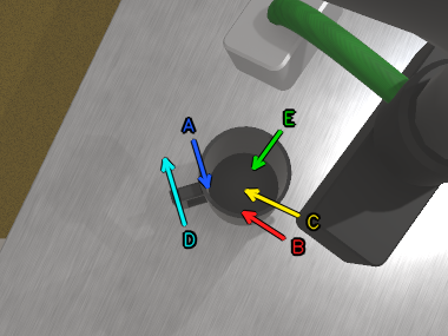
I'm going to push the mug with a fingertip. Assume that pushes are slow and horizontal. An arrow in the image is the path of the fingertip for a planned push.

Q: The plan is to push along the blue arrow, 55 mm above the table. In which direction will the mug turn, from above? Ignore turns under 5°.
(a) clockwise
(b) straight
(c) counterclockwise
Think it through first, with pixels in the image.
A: The push goes from (193, 141) to (207, 186).
In the image, it goes mostly down.
The center of mass is at (237, 183).
The push's line passes left of the center of mass.
Pushing down, left of the center of mass, turns it counterclockwise.
Answer: c
